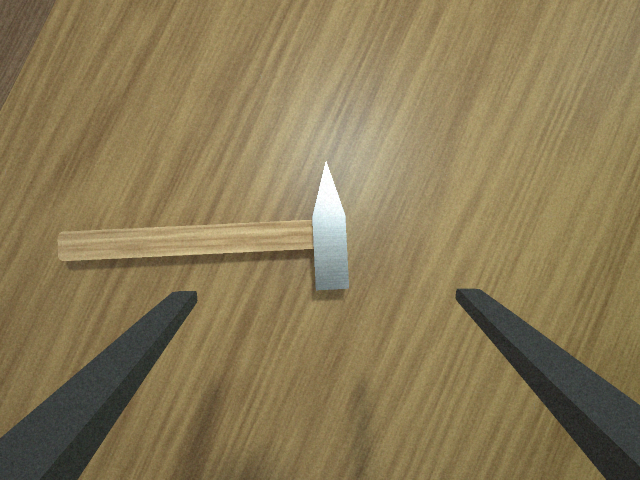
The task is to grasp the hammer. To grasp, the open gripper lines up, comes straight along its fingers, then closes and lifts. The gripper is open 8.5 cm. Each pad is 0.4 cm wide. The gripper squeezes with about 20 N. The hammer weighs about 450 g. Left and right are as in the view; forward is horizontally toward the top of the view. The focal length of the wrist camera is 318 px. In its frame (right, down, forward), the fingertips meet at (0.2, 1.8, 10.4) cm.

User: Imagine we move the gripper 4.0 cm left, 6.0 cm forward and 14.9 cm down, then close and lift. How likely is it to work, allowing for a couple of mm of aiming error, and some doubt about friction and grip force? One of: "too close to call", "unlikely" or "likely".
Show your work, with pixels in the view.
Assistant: Open fingertips: (217, 195) and (323, 194)
Their height above the table: 1.6 cm
Way in: a finger hits the hammer at (330, 199).
Answer: unlikely
